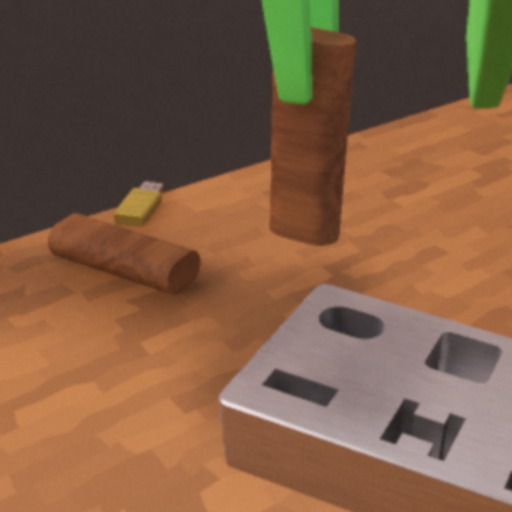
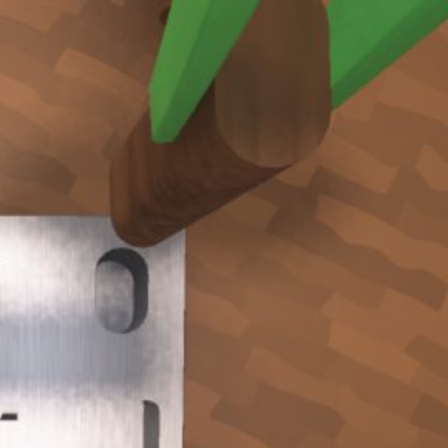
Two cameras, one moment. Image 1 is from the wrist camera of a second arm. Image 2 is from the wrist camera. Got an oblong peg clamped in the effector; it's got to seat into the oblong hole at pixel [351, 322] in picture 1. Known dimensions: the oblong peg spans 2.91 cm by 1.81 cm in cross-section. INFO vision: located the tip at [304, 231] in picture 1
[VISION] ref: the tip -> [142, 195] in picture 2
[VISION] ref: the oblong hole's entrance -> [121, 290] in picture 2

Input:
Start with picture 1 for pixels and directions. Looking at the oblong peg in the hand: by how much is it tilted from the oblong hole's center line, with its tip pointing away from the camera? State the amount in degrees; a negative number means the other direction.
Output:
-3
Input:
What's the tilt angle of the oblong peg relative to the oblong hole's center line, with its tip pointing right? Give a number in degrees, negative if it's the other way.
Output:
-3
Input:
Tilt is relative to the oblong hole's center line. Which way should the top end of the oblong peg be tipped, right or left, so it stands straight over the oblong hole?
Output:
It should be tipped left.
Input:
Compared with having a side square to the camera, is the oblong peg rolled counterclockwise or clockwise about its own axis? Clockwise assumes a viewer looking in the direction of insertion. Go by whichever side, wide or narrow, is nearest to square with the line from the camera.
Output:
clockwise
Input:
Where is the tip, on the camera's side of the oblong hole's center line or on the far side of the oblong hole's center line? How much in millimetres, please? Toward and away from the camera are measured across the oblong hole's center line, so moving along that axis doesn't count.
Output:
far side, 9.1 mm
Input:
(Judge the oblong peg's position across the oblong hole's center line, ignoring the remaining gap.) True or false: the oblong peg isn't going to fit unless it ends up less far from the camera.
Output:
True
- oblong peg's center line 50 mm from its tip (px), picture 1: [311, 106]
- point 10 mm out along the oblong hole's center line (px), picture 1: [352, 303]
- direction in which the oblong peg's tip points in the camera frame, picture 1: [-0.11, 0.78, 0.62]
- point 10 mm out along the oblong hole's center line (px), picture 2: [126, 287]
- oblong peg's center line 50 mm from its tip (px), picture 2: [211, 129]
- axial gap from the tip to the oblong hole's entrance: 37.7 mm
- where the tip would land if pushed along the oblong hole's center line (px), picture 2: [120, 225]
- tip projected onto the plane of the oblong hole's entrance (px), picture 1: [304, 308]
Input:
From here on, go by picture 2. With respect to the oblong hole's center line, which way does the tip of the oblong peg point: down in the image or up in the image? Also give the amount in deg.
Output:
up, 1 degree
